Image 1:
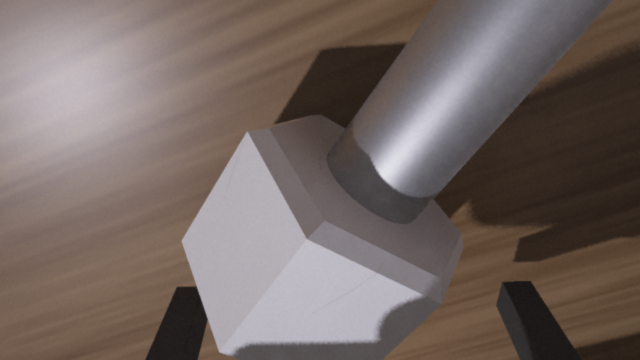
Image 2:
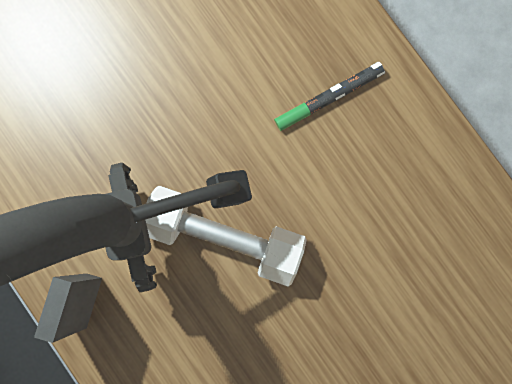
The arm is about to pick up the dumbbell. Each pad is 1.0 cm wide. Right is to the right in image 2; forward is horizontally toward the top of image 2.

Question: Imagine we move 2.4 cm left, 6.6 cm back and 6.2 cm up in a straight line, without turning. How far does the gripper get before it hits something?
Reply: All the way
